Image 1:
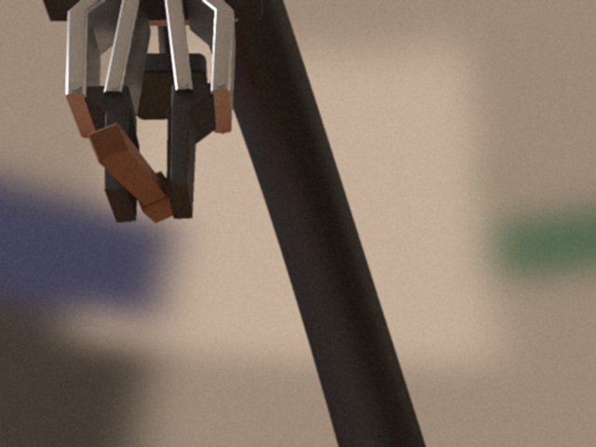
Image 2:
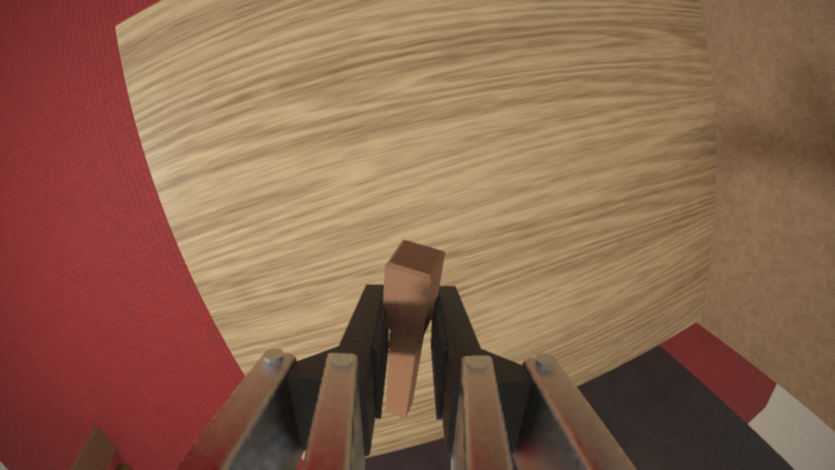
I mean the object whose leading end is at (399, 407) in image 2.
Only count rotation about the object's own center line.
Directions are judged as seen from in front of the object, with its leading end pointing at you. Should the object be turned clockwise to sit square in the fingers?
yes
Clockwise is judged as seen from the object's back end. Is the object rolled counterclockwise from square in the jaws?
no
